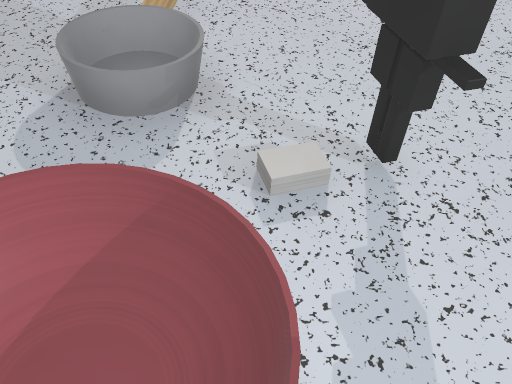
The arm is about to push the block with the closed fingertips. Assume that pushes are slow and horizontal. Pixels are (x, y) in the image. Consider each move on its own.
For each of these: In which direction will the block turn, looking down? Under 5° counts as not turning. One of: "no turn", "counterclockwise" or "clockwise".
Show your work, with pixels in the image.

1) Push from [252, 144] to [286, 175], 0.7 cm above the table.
Center of mass: [293, 167]
Looking along the push, its line passes 0.8 cm right of the center of mass.
Pushing on the right turns it counterclockwise.
Answer: counterclockwise

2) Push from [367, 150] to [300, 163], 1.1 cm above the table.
Center of mass: [293, 167]
The line of the push goes through the center of mass.
That leaves almost no lever to turn it.
Answer: no turn

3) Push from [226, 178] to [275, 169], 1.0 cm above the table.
Center of mass: [293, 167]
The line of the push goes through the center of mass.
That leaves almost no lever to turn it.
Answer: no turn

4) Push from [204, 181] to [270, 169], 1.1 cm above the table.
Center of mass: [293, 167]
The line of the push goes through the center of mass.
That leaves almost no lever to turn it.
Answer: no turn

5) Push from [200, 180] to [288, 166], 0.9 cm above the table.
Center of mass: [293, 167]
The line of the push goes through the center of mass.
That leaves almost no lever to turn it.
Answer: no turn

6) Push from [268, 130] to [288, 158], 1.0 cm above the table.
Center of mass: [293, 167]
The line of the push goes through the center of mass.
That leaves almost no lever to turn it.
Answer: no turn

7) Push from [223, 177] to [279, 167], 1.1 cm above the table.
Center of mass: [293, 167]
The line of the push goes through the center of mass.
That leaves almost no lever to turn it.
Answer: no turn

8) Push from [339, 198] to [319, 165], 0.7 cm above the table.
Center of mass: [293, 167]
Looking along the push, its line passes 1.9 cm right of the center of mass.
Pushing on the right turns it counterclockwise.
Answer: counterclockwise
